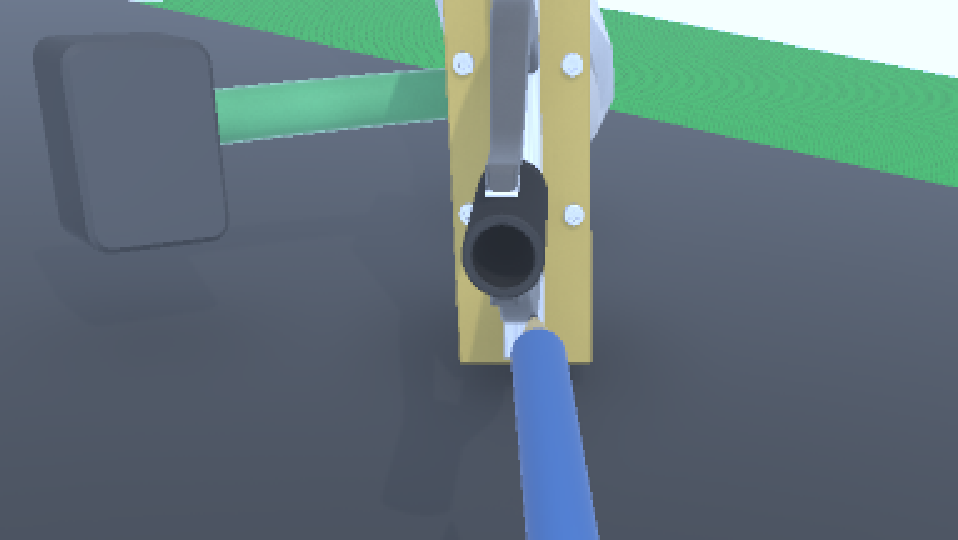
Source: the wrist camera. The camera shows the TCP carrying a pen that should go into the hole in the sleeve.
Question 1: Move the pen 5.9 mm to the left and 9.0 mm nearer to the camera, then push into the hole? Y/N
No. Swing the pen's tail end 4 deg to the left and 3 deg nearer to the camera, pivoting on its leading end. Then make that move, and guide it straight in.
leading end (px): [533, 316]
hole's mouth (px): [503, 257]
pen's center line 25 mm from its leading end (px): [540, 372]
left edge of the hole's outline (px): [472, 253]
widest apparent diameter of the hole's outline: 64 px
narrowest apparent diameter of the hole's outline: 61 px
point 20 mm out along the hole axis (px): [498, 291]

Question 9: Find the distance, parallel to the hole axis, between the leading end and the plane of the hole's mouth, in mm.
Unclear from nearly end-on: roughly 0 to 20 mm. A side view would settle it.
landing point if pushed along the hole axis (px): [533, 315]
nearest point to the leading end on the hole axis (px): [503, 258]
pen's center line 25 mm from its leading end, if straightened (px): [530, 363]
